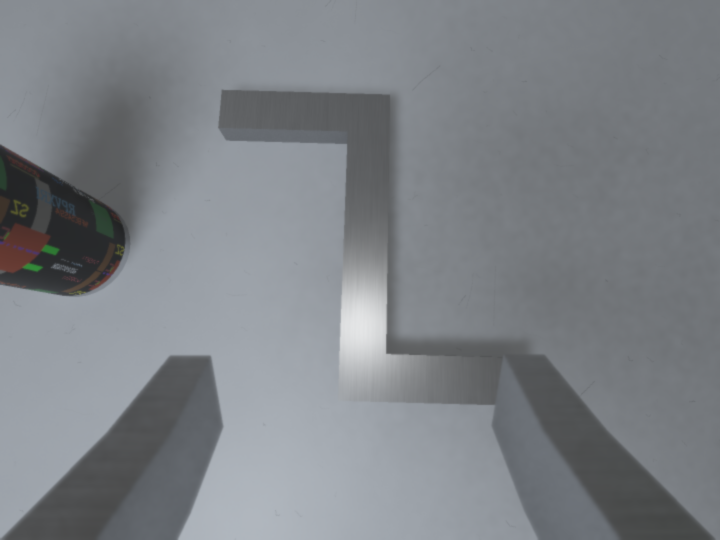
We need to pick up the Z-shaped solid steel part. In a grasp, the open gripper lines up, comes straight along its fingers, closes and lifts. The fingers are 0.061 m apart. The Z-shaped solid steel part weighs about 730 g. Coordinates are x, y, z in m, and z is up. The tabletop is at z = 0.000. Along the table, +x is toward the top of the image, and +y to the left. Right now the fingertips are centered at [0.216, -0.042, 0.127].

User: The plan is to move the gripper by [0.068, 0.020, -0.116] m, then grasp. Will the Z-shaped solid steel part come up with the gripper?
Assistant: No.

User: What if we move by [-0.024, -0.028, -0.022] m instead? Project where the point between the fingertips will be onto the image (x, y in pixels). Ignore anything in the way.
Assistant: [466, 480]

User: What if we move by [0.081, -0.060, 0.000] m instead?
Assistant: [595, 59]

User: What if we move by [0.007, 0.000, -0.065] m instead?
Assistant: [357, 356]
